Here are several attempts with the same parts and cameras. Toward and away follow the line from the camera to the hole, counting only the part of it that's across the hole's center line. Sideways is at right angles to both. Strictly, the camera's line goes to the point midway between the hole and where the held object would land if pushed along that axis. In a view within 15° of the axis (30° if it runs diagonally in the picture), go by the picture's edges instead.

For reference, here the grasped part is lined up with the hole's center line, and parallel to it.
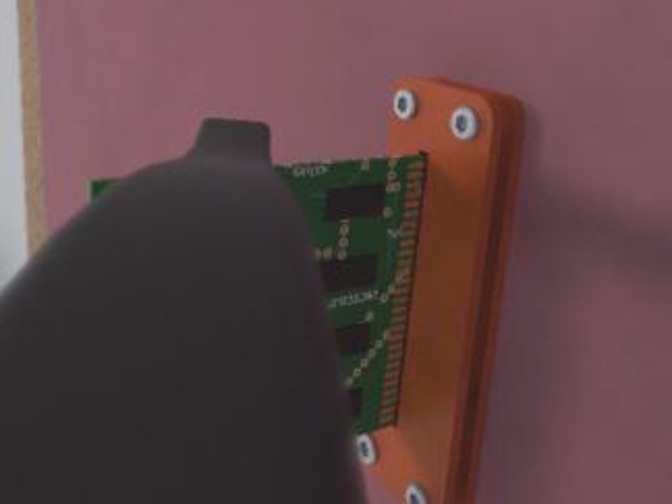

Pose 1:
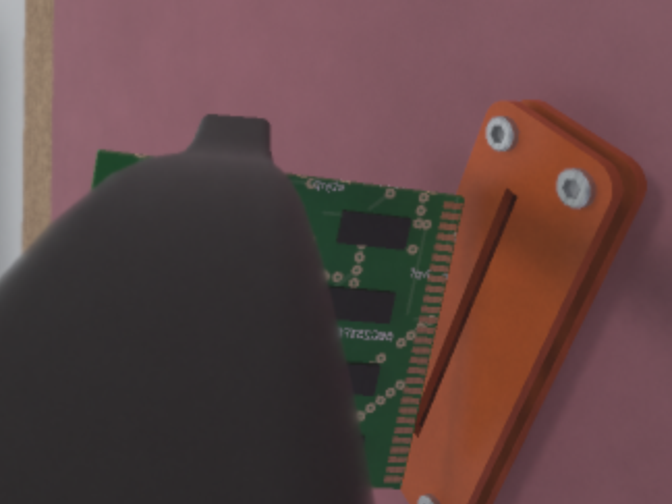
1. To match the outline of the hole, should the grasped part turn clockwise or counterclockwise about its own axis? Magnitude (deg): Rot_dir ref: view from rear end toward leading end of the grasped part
Clockwise, 16°
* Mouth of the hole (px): [458, 322]

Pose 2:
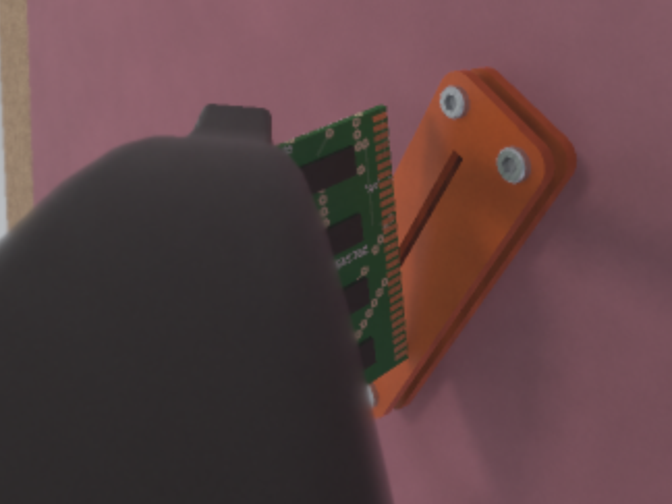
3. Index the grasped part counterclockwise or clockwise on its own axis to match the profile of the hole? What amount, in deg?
Clockwise, 29°
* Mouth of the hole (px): [402, 252]

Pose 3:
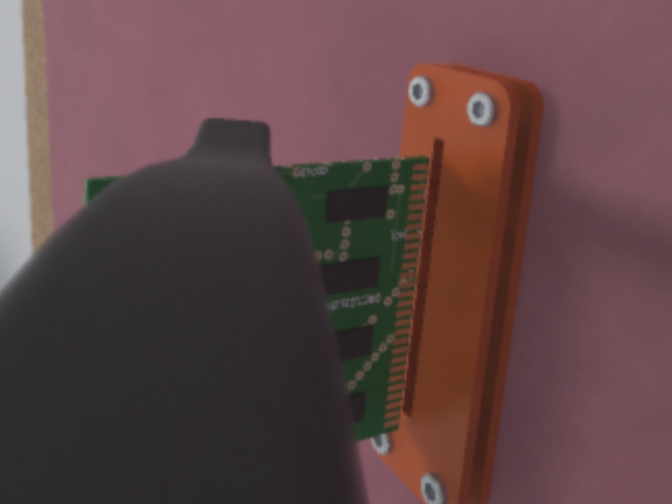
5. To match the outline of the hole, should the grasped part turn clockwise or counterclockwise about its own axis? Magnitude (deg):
0°
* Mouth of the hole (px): [422, 281]

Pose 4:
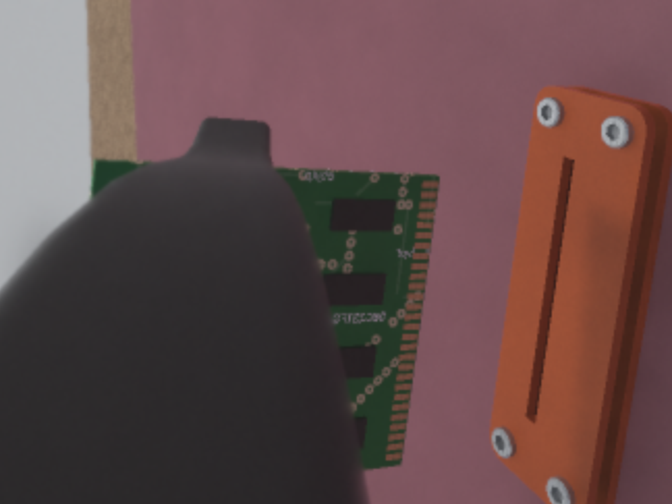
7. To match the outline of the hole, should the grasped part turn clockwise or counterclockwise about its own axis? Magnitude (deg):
Clockwise, 4°
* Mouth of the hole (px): [549, 293]
